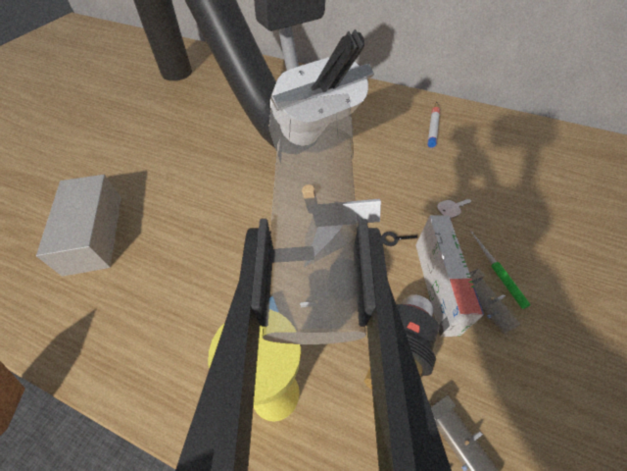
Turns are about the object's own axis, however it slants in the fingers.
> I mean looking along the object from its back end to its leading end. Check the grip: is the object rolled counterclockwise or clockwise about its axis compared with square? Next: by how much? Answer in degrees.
counterclockwise, 8 deg
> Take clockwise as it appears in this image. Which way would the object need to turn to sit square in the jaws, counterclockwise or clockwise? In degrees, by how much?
clockwise, 8 deg
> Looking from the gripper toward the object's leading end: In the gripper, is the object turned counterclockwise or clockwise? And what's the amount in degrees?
counterclockwise, 8 deg
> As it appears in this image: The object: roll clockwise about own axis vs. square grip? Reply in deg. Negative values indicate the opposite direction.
-8
